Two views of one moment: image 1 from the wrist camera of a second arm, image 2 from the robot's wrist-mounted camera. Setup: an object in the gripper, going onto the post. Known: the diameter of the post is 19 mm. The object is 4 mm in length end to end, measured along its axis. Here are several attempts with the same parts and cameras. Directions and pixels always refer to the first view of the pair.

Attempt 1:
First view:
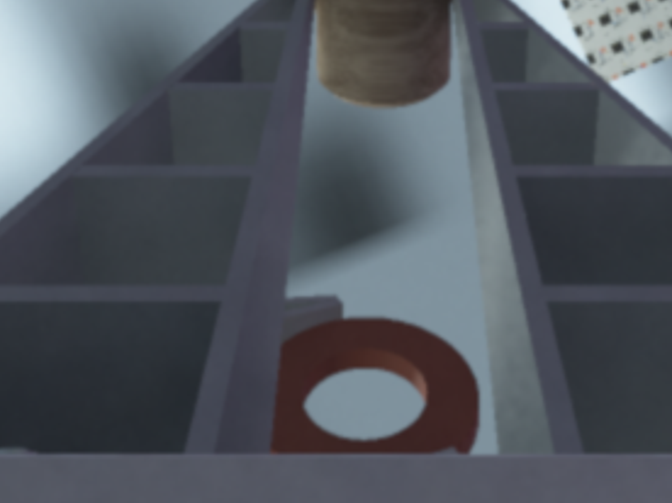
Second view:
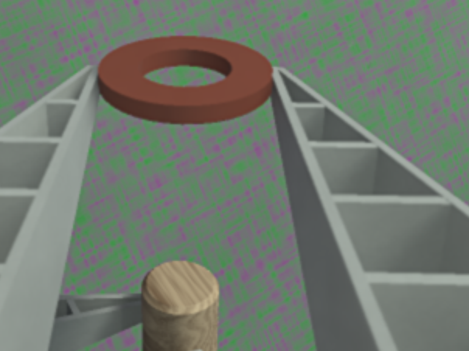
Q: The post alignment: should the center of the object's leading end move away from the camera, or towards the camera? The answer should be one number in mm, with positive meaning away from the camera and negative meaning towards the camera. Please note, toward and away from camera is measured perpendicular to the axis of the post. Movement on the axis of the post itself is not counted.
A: +0.9

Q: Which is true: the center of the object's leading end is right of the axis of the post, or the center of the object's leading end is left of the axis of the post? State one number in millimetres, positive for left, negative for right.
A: +3.1

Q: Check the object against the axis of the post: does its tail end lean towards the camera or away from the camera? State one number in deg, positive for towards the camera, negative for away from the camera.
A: 0
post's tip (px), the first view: (383, 80)
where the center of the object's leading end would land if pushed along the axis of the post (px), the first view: (362, 83)
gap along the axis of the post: 54.4 mm

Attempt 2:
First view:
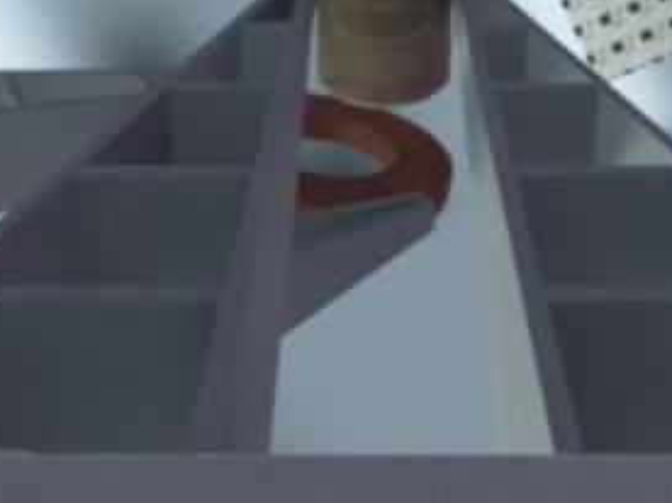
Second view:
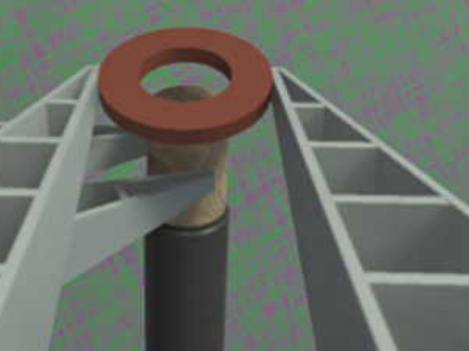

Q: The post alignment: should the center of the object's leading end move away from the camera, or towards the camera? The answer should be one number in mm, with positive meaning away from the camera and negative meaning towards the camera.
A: +4.8

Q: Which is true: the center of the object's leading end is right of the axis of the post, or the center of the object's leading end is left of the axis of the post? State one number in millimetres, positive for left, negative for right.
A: +8.2

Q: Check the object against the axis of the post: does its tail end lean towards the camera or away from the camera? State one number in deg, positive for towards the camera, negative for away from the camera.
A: +6
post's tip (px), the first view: (383, 80)
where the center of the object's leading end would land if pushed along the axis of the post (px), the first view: (325, 97)
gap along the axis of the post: 7.3 mm

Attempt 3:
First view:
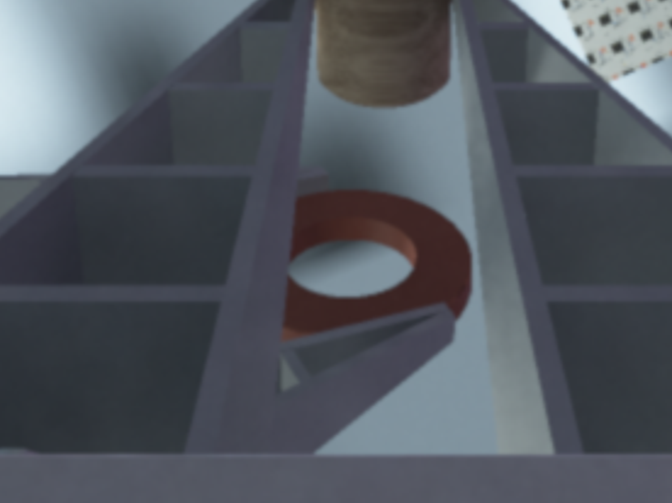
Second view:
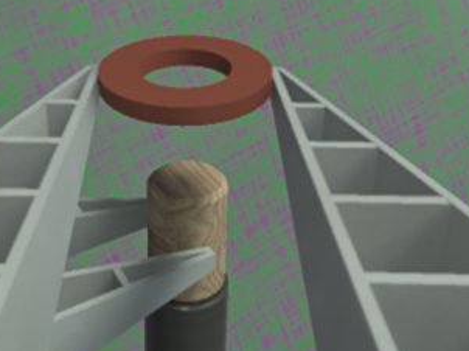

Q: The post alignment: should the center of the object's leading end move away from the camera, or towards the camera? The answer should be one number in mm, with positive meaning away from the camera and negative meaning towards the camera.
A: +3.5

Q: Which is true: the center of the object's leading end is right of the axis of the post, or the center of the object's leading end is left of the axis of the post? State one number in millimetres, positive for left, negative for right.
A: +5.1

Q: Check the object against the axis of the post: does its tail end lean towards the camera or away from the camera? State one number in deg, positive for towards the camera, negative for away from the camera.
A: +1
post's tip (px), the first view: (383, 80)
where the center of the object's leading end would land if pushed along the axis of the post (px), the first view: (347, 92)
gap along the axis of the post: 26.8 mm

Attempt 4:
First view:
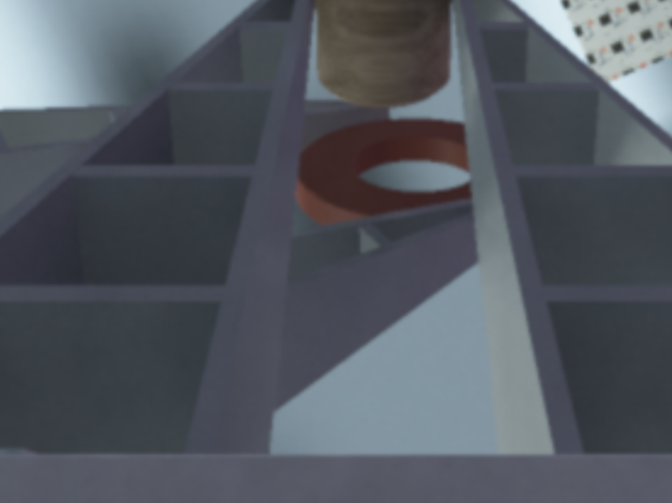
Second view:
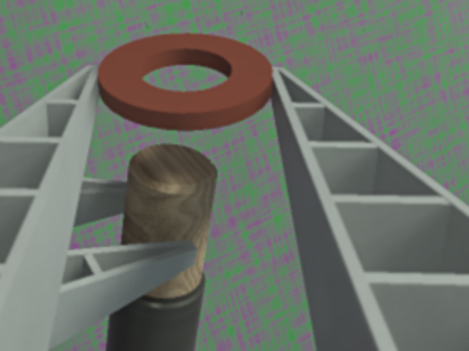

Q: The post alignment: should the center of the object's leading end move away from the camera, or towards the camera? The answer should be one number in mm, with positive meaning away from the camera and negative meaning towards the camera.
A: -3.3

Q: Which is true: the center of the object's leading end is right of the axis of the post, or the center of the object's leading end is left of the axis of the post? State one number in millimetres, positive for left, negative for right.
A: -4.8

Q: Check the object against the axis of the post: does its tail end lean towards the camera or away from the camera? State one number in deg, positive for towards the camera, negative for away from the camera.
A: +8
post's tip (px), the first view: (383, 80)
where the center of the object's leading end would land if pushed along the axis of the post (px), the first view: (417, 69)
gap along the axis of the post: 15.5 mm

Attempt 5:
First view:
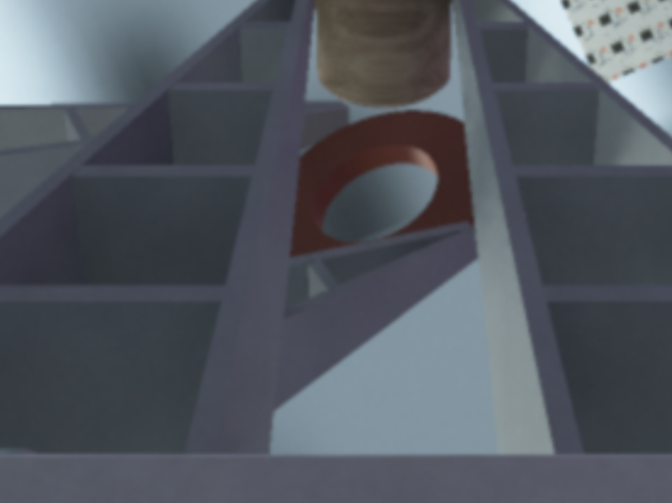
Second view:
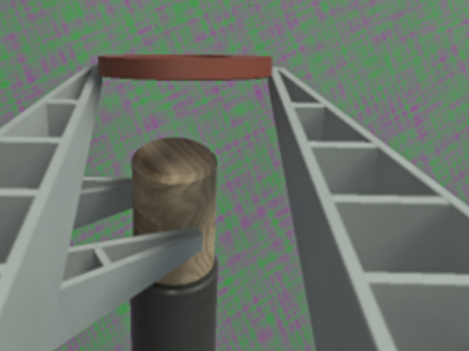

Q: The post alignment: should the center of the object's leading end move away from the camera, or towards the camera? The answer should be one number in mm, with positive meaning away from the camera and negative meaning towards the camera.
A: -1.7

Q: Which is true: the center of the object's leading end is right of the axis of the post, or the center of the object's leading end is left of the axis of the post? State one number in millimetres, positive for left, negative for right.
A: +1.4

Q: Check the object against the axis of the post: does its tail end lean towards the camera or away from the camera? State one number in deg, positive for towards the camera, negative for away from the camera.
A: -10
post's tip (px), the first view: (383, 80)
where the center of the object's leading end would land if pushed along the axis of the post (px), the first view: (374, 74)
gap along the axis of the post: 19.5 mm

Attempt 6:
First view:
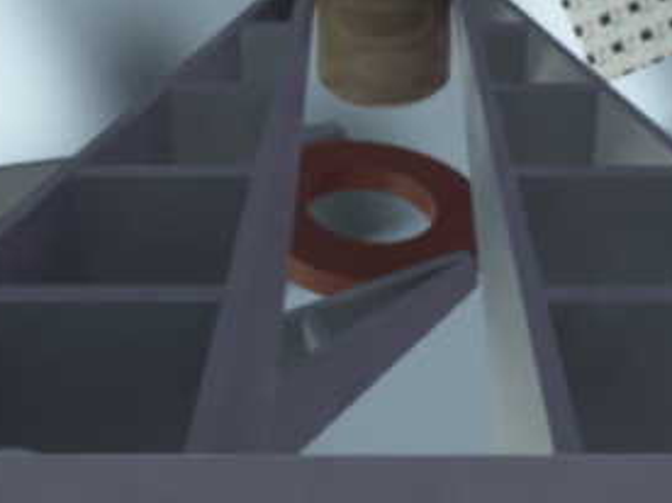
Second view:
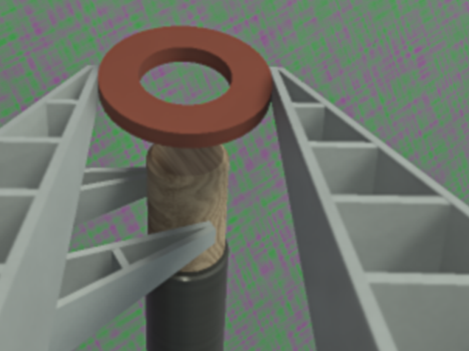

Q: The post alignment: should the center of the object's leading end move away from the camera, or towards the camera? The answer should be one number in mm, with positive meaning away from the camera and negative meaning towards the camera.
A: +2.1

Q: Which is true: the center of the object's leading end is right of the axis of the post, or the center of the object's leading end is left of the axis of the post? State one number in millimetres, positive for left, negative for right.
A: +2.0

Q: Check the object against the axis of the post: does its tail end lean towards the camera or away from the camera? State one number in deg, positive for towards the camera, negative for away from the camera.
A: +1
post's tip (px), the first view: (383, 80)
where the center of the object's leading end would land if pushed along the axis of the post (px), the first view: (369, 86)
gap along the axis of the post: 18.9 mm
